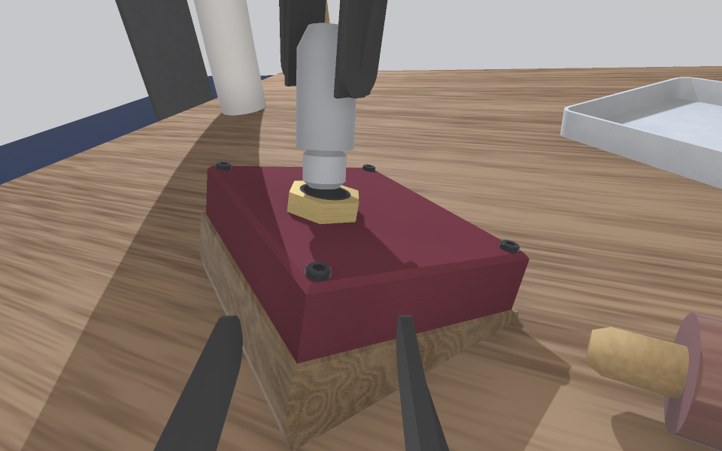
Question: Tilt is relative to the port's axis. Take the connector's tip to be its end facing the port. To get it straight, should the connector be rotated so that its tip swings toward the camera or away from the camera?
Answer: Away from the camera
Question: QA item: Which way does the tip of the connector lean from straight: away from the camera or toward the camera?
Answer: The tip leans 6.7° toward the camera.
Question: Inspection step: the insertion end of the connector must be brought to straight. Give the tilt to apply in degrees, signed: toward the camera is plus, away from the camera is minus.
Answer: -6.7°
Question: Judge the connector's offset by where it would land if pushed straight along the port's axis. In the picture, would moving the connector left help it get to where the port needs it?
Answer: No
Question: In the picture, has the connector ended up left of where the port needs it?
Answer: Yes
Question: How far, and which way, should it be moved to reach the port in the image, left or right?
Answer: 0.7 mm right
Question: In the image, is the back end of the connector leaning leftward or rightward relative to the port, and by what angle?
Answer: Leftward, 6.4°
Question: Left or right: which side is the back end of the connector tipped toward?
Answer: Left
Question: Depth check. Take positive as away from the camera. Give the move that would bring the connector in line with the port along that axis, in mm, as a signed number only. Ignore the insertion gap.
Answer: -1.9
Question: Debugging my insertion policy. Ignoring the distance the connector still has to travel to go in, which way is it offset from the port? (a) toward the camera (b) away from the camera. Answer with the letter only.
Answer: b
